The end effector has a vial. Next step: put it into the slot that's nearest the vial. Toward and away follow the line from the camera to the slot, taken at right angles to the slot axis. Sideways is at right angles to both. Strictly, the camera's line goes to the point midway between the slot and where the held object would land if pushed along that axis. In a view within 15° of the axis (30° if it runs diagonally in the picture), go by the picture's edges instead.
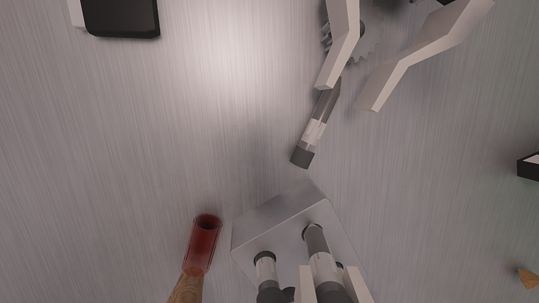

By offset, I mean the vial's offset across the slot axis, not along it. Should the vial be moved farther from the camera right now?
Yes
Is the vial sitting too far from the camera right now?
No
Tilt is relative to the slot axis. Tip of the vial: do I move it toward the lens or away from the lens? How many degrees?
Toward the lens, 9°
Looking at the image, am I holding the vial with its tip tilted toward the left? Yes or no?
No
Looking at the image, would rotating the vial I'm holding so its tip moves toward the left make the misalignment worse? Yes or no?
No
